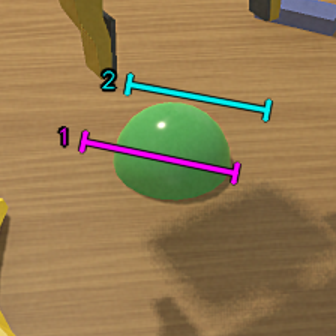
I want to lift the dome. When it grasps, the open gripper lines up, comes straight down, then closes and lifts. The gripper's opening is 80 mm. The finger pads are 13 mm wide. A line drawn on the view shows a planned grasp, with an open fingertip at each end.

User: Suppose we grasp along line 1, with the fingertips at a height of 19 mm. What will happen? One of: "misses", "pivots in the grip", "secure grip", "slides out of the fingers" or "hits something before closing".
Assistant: slides out of the fingers
